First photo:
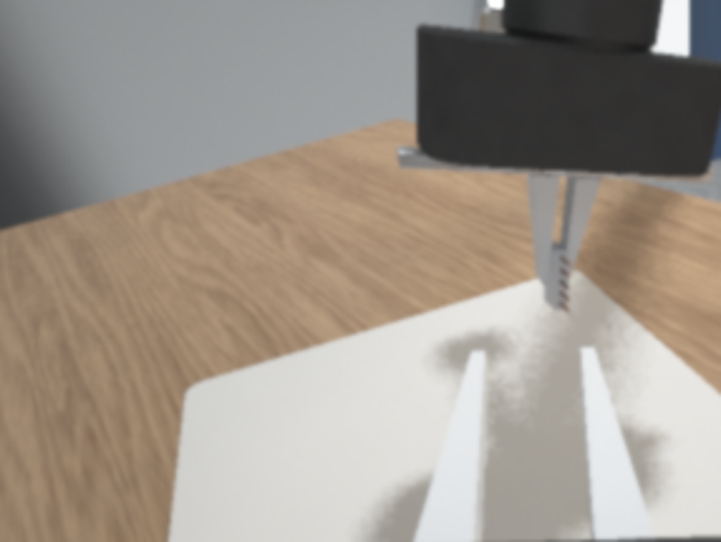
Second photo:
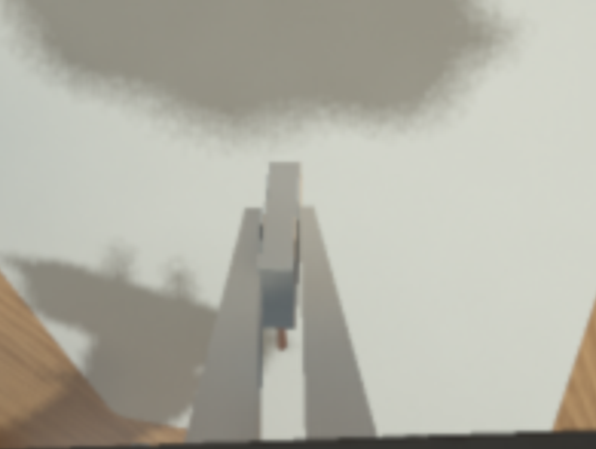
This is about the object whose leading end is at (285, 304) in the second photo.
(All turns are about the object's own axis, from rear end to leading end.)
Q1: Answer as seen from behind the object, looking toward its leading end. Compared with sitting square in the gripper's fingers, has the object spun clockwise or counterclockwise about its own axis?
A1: clockwise

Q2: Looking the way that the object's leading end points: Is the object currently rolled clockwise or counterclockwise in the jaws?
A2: clockwise
